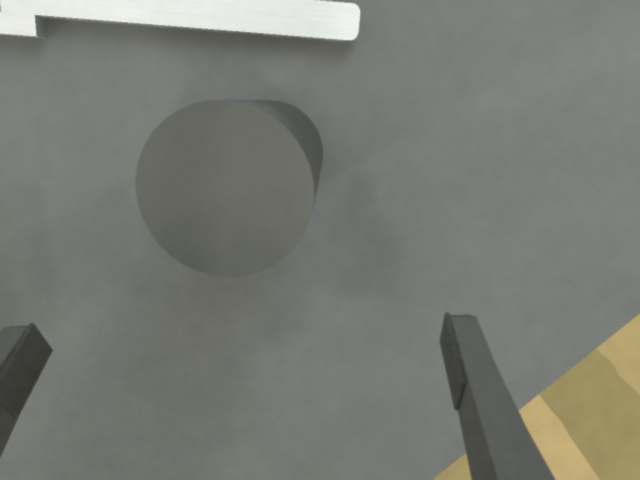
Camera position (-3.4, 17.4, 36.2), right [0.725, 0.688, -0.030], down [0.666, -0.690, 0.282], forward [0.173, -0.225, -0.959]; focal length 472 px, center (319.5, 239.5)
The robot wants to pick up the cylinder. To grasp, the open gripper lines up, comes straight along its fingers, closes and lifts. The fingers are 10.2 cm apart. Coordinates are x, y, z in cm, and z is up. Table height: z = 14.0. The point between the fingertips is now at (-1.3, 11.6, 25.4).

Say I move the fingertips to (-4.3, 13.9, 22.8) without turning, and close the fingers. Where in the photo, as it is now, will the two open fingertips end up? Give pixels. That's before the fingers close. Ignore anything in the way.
(54, 177) and (410, 163)

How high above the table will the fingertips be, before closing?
8.8 cm

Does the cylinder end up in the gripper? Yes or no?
Yes
